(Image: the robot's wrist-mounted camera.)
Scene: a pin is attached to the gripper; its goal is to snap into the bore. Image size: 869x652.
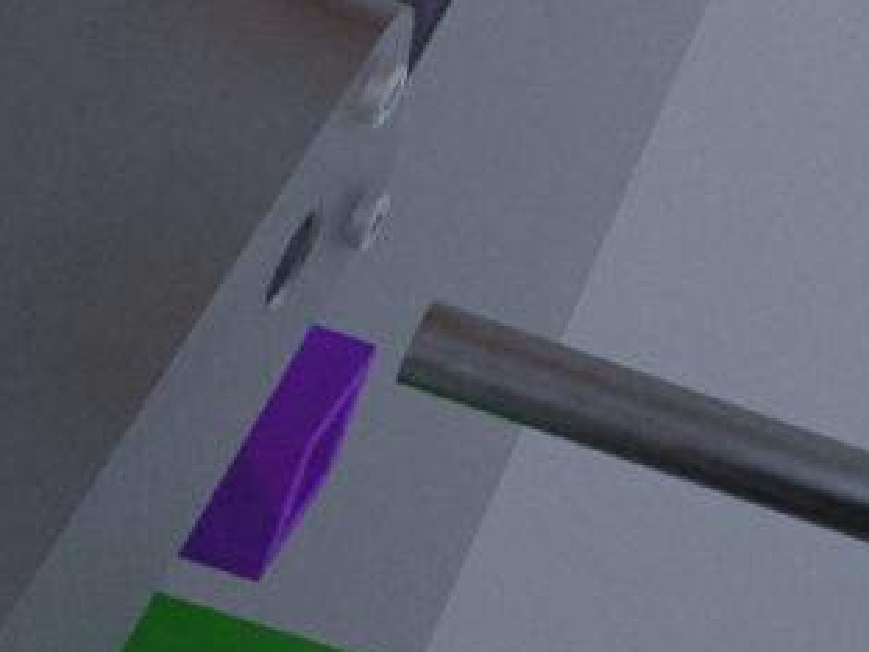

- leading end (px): [416, 340]
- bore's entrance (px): [294, 259]
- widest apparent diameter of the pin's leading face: 92 px
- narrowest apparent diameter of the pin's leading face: 10 px
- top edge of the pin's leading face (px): [435, 299]
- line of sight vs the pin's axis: 83°
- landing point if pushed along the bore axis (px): [270, 290]

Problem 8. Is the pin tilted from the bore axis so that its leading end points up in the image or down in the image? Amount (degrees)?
0°

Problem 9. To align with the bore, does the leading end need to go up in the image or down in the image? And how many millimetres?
2.1 mm up

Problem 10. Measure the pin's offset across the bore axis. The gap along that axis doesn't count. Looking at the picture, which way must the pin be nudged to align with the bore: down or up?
Up

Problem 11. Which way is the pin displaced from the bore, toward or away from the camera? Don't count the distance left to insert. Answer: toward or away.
toward

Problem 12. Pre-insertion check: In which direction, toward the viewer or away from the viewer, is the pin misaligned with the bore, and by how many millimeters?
Toward the viewer, 2.0 mm
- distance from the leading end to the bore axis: 2.9 mm
